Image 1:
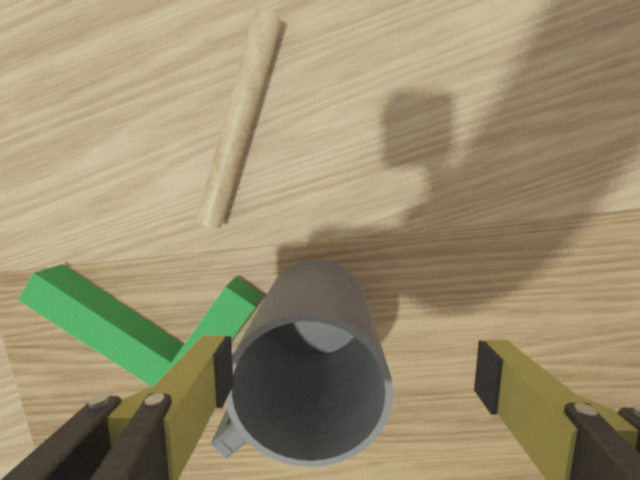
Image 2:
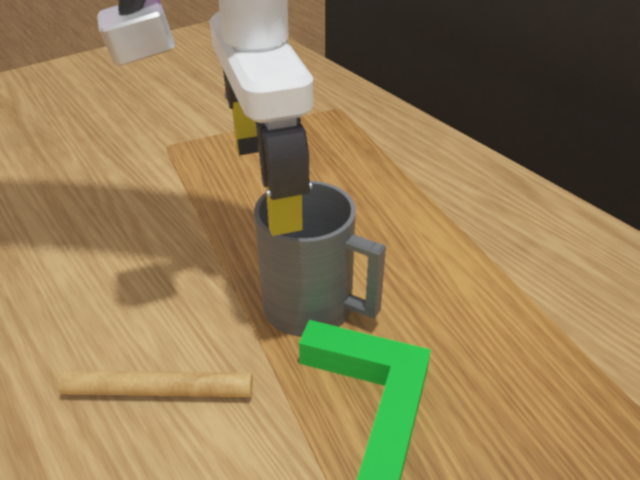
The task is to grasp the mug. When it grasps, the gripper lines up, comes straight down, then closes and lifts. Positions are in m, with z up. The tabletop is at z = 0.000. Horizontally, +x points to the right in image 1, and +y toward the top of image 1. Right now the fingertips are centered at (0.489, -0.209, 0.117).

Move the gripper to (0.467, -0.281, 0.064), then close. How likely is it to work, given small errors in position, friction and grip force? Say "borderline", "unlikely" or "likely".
borderline

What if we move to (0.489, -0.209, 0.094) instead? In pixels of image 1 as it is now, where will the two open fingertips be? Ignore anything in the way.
(247, 334) and (453, 338)

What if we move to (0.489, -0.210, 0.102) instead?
(242, 344) and (460, 348)

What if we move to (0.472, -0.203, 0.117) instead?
(191, 346) and (434, 350)

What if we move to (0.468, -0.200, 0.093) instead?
(203, 315) and (408, 318)

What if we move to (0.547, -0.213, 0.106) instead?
(373, 357) and (600, 361)

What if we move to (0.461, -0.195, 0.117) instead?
(161, 326) and (405, 330)

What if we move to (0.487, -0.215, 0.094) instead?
(244, 344) and (448, 348)

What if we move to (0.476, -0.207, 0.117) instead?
(200, 355) and (442, 360)
